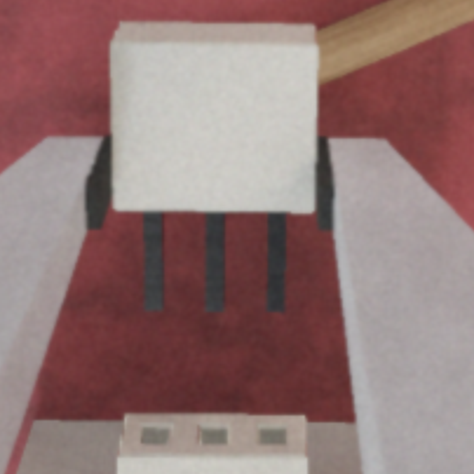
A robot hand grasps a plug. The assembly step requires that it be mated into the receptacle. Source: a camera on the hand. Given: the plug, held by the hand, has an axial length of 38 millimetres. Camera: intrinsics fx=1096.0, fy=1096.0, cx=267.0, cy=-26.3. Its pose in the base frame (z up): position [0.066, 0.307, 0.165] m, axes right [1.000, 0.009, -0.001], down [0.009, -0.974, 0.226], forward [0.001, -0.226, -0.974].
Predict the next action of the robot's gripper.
It's lined up and straight, so push it straight in.
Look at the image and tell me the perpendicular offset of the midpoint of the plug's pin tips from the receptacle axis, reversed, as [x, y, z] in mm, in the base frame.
[-0.2, 0.0, 0.1]
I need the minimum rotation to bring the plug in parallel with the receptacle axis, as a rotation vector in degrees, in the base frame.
[-1, 0, 0]
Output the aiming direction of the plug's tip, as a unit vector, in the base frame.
[0.00, -1.00, -0.01]
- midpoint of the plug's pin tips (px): (215, 307)
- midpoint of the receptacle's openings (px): (213, 433)
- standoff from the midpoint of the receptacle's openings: 19.0 mm
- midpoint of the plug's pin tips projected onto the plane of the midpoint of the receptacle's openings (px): (215, 433)
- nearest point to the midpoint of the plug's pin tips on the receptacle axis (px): (213, 307)
